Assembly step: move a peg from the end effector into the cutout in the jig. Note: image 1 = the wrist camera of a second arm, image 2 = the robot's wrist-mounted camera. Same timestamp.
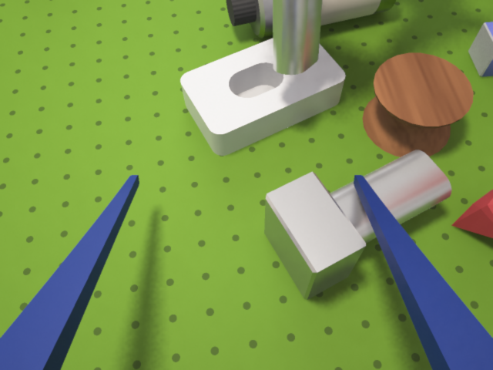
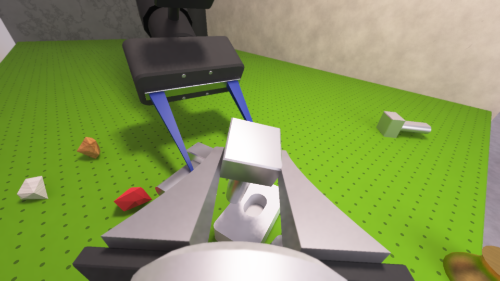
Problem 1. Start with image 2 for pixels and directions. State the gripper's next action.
Swing the peg's tail end 11.4° left and 15.7° away from the camera, pivoting on its bottom. Turn it 28.0° clockwise, as seen from its tail end. Move the peg 19.1 mm right and 1.6 mm away from the camera. Then push it straight in.
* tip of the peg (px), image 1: (295, 62)
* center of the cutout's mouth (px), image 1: (256, 79)
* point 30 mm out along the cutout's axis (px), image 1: (256, 29)
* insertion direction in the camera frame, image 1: [0.02, 0.50, 0.87]
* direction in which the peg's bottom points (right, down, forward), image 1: [0.04, 0.75, 0.65]
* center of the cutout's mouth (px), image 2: (255, 204)
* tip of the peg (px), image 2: (235, 190)
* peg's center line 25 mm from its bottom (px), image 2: (240, 176)
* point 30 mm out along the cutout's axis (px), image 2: (257, 182)
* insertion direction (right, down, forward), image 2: [-0.05, 0.83, 0.56]
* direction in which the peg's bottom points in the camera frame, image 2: [-0.24, 0.63, 0.74]
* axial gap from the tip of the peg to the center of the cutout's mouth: 19.8 mm
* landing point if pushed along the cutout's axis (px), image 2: (235, 204)
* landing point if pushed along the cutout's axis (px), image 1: (292, 93)
